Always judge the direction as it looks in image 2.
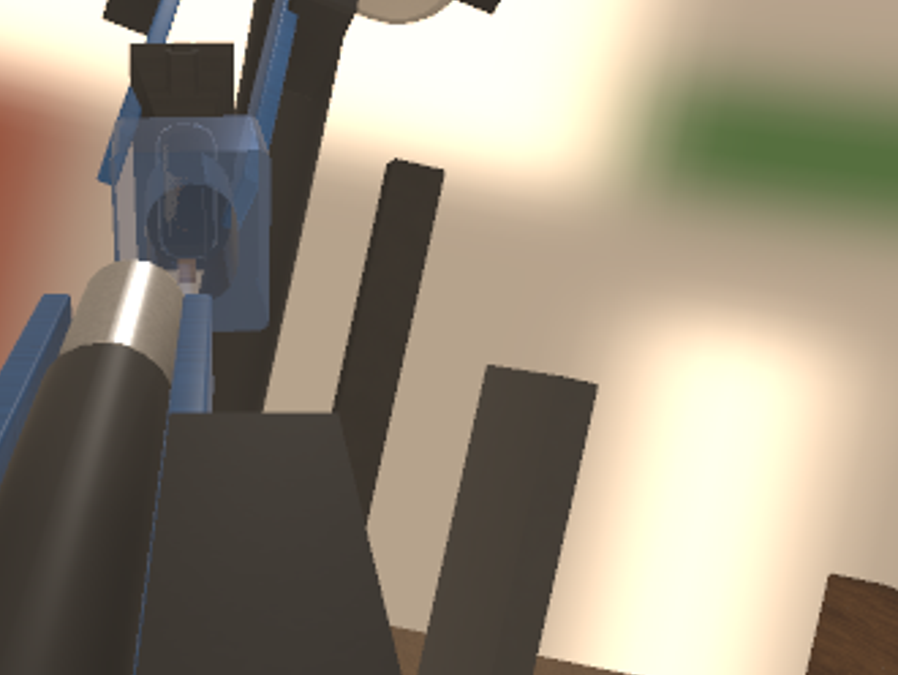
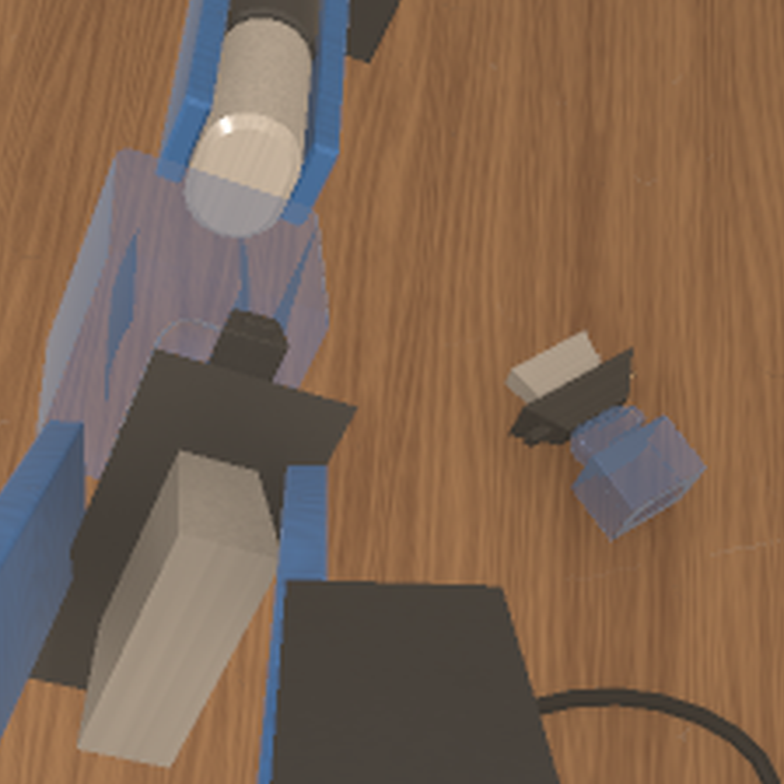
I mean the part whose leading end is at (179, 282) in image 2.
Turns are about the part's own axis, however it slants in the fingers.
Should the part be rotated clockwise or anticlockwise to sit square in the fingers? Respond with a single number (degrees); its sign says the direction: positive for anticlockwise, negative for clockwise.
21
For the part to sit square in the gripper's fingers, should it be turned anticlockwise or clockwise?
Anticlockwise
